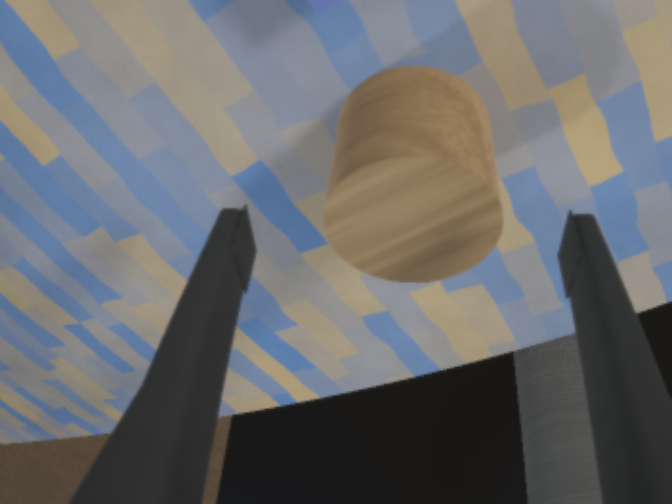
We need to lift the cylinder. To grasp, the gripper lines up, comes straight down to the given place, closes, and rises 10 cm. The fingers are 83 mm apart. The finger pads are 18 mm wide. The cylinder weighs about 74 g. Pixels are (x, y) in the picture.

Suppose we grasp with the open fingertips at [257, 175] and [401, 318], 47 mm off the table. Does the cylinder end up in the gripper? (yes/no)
no
